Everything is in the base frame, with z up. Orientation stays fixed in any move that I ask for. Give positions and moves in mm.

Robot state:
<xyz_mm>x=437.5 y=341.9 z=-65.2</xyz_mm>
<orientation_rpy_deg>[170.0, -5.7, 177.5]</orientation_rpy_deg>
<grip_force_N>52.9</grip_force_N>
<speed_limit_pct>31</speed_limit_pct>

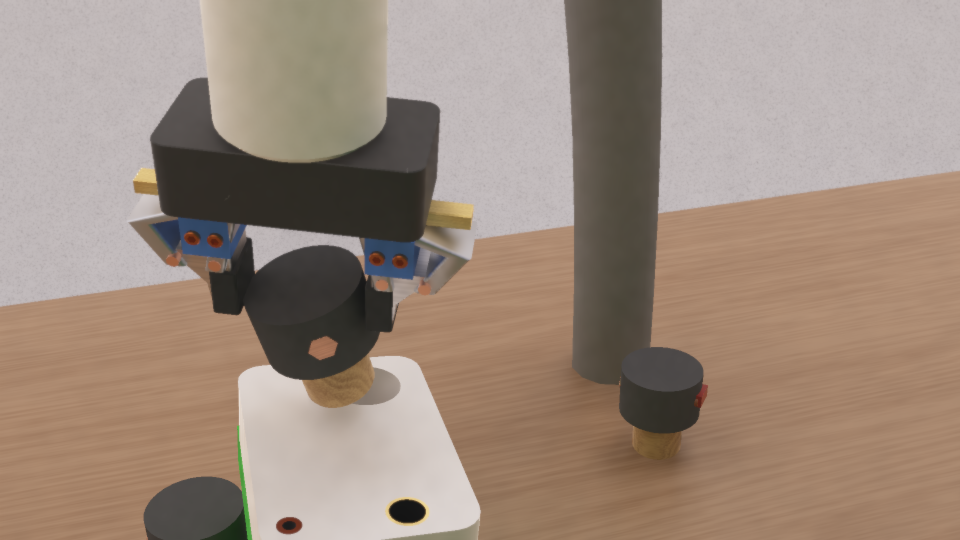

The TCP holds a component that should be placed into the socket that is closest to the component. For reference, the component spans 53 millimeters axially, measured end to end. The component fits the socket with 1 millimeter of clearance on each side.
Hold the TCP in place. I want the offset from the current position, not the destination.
x=0.0 y=0.0 z=0.0
